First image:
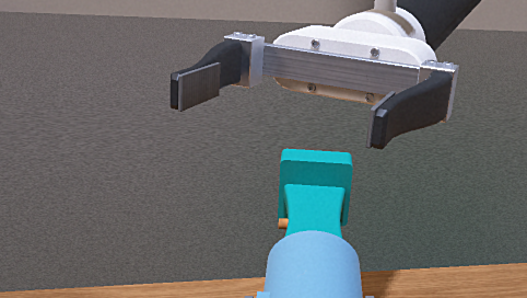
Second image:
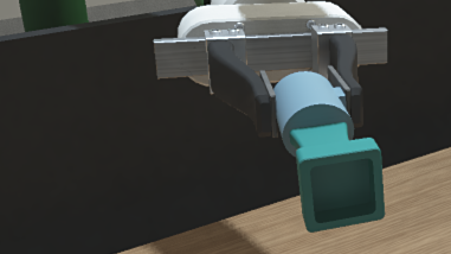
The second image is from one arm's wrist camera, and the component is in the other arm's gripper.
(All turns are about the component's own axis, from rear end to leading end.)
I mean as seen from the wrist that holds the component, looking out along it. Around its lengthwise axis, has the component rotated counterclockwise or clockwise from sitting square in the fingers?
clockwise

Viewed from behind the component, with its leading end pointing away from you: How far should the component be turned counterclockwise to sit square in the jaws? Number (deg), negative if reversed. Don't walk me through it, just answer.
3
